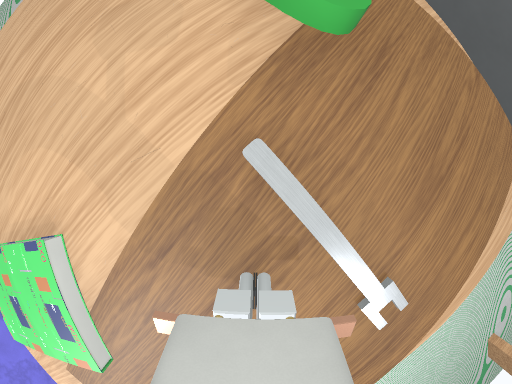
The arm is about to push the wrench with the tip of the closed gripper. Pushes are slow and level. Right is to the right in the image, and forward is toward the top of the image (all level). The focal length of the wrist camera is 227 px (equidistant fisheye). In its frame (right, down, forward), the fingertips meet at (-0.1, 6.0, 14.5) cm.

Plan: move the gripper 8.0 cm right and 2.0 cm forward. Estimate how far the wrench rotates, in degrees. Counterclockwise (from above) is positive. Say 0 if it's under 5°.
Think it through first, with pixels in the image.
The push goes from (255, 281) to (369, 249).
In the image, it goes mostly right.
The center of mass is at (344, 254).
The push's line passes through the center of mass.
Pushing right, through the center of mass, slides it with almost no turn.
Answer: 0

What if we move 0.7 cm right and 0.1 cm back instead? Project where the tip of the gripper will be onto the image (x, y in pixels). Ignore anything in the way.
(265, 283)
